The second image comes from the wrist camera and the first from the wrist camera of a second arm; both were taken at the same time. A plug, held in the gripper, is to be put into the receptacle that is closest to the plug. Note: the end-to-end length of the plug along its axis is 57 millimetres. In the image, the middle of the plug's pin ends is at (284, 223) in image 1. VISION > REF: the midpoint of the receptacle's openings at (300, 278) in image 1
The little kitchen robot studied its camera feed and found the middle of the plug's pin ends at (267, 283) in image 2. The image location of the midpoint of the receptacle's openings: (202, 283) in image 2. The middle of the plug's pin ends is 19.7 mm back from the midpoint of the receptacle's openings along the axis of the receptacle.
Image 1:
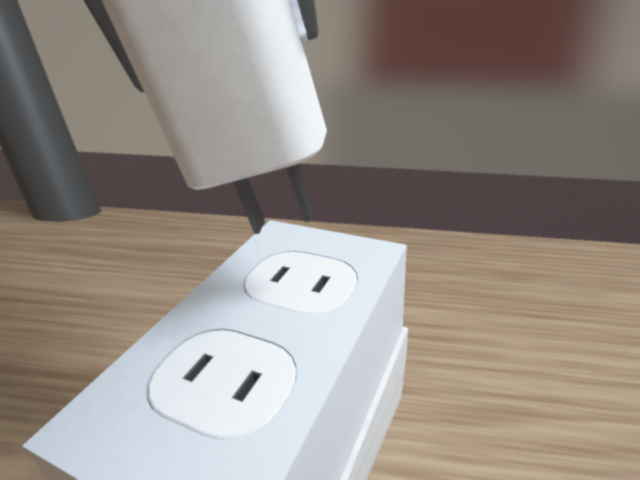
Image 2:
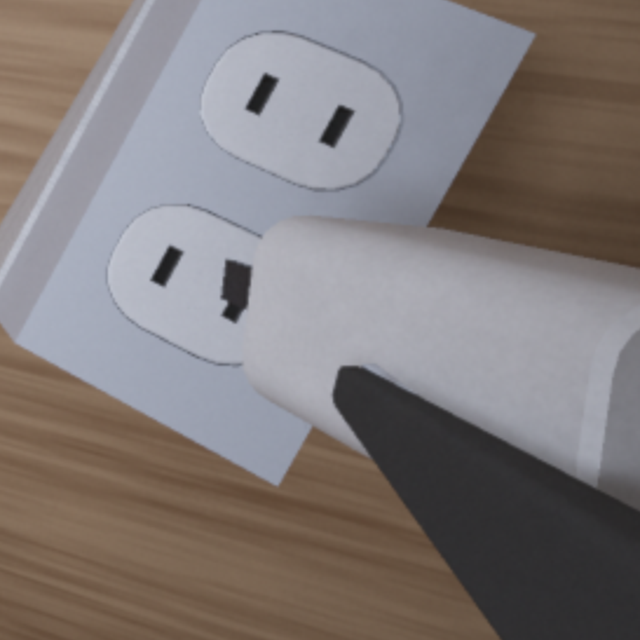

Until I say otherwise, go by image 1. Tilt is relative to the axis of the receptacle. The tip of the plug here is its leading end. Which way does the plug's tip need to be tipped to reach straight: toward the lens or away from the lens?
Away from the lens, by 6.6°.

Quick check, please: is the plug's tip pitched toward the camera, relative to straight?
Yes

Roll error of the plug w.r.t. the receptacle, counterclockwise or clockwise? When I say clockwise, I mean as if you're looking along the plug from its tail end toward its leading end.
counterclockwise

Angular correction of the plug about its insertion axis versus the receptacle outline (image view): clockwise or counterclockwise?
clockwise

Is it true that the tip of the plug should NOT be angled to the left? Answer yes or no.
no

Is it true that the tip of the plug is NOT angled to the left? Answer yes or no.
yes

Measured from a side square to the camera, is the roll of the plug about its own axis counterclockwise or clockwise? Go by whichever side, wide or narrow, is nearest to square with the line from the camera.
clockwise

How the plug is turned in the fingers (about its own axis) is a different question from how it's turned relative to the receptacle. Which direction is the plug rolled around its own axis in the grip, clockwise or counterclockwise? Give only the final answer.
clockwise

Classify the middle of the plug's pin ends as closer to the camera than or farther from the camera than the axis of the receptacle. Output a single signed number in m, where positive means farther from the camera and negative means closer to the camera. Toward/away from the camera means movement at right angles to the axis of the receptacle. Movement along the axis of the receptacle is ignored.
-0.0032

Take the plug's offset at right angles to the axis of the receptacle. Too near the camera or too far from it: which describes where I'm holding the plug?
Too near the camera.

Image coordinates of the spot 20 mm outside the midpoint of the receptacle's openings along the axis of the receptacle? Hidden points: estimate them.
(292, 214)

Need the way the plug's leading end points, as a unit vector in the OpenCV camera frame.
[0.28, 0.86, 0.43]

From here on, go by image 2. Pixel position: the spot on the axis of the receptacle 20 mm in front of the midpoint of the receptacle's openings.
(255, 304)

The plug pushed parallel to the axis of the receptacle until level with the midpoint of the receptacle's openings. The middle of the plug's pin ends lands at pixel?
(213, 265)

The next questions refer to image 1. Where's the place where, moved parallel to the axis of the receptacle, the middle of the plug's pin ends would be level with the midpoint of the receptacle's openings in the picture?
(293, 287)

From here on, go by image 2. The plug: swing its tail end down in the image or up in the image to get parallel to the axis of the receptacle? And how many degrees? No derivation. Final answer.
up, 0.9 degrees
